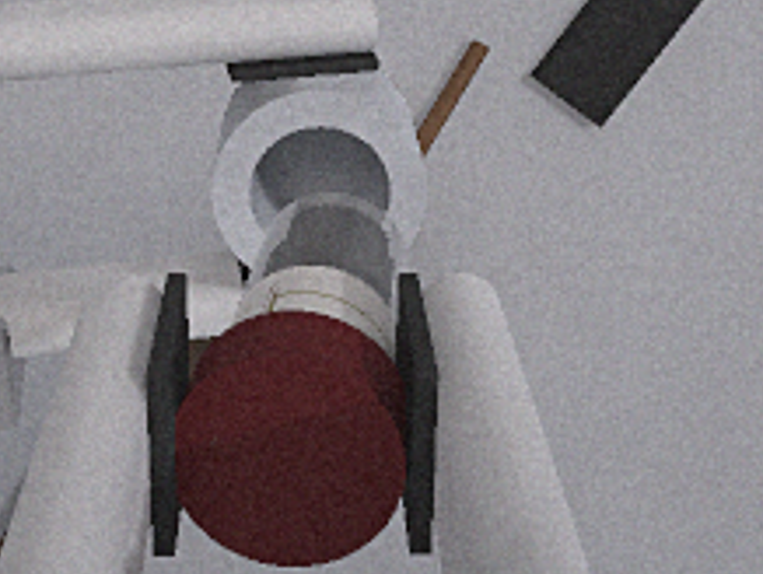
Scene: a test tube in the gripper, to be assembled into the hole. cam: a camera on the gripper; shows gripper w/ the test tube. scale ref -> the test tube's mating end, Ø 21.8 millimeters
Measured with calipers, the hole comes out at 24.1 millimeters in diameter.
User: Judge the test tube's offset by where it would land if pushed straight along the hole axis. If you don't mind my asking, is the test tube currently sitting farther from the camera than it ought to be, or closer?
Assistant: closer
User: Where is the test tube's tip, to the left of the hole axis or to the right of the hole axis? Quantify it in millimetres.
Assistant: 1.6 mm right
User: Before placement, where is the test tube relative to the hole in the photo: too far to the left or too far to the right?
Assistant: It's too far to the right.
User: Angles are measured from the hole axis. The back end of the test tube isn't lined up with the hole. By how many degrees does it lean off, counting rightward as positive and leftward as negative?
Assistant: -7°
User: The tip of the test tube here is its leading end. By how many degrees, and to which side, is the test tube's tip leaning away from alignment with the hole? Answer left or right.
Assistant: 7 degrees, right
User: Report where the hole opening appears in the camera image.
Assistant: [320, 193]
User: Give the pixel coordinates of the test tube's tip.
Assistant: [334, 258]
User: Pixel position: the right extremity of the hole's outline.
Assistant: [390, 189]
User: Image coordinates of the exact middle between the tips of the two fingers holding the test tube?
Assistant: [292, 354]
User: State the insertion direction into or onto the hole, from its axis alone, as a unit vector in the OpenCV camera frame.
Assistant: [-0.02, -0.32, 0.95]
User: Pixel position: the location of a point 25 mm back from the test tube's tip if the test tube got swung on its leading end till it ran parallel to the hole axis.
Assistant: [339, 335]
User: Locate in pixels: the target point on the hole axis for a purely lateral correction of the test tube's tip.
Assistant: [324, 268]
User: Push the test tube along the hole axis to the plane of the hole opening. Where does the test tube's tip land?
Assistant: [328, 185]
